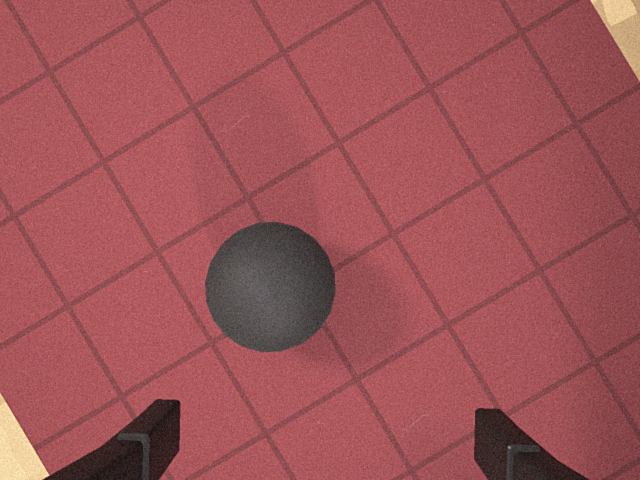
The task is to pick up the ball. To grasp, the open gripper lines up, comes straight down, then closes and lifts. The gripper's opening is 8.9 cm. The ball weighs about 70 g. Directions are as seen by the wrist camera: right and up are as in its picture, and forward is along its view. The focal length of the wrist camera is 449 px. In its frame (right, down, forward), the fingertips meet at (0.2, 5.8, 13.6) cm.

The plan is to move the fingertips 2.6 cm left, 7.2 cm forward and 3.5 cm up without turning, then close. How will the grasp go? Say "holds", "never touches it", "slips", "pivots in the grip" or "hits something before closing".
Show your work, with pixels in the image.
Open fingertips: (173, 285) and (365, 290)
Their height above the table: 3.6 cm
Way in: clear.
The fingers overlap it by 2.5 cm from their tips.
Width at the pads: 5.9 cm
Once gripped, the pads press on it about 10° from head-on.
Weight: about 70 g
Center of mass: (271, 286), 0.1 cm horizontally from the middle of where it's gripped
The pads can hold that.
Answer: holds

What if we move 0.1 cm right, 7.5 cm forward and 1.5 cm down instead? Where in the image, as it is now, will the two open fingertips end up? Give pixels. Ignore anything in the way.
(232, 392) and (421, 397)

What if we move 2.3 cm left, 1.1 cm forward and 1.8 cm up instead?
(122, 356) and (392, 363)

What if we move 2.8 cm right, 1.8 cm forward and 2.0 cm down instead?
(278, 463) and (539, 471)

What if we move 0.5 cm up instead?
(180, 409) and (474, 418)
